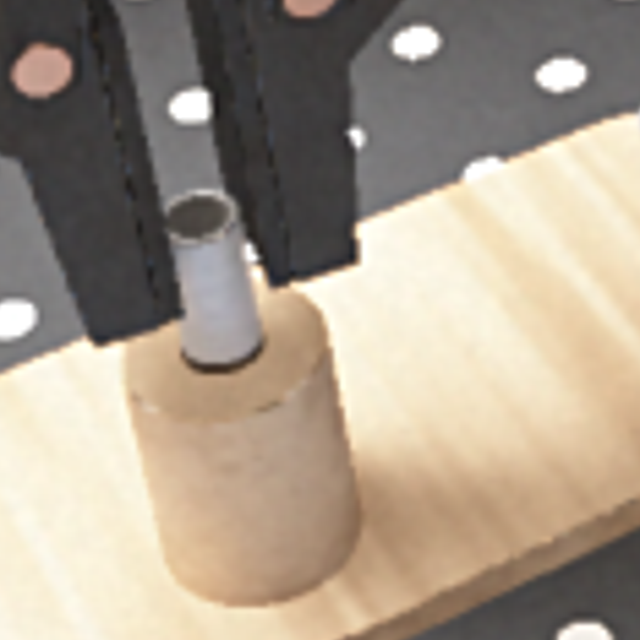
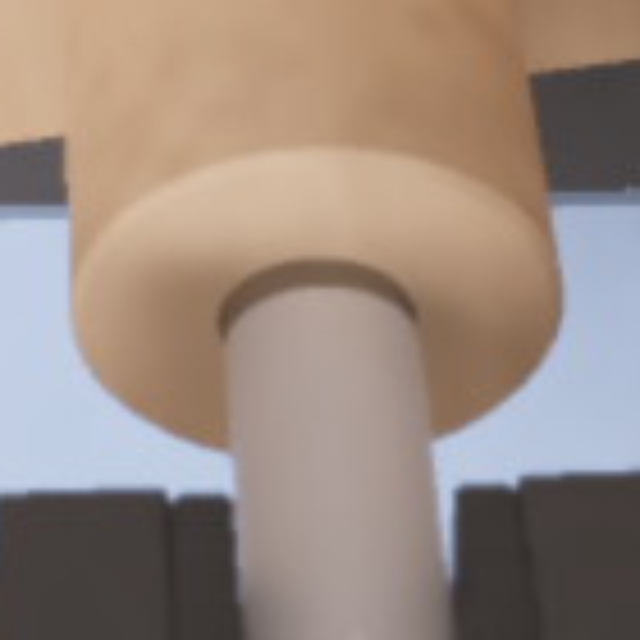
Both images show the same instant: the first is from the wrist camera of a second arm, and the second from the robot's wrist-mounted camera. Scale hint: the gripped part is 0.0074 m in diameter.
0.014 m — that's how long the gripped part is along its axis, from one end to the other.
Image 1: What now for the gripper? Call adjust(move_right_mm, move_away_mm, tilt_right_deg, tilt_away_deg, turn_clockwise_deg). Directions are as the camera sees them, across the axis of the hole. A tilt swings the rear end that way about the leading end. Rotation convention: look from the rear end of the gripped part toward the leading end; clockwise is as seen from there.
adjust(-0.1, 0.0, 0, 0, 0)
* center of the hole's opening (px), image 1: [223, 345]
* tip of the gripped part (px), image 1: [222, 334]
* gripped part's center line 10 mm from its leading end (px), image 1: [204, 252]
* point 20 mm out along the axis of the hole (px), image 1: [187, 178]
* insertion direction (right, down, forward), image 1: [0.07, 0.81, 0.58]
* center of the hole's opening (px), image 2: [316, 321]
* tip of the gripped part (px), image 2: [322, 349]
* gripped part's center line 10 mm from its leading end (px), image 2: [344, 591]
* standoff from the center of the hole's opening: 1 mm
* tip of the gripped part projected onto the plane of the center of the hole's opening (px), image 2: [319, 321]
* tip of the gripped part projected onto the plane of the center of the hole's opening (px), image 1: [224, 345]
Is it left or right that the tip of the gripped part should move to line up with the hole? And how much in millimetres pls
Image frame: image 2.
0 mm
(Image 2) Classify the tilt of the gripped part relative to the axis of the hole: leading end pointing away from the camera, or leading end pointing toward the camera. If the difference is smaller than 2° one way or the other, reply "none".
none
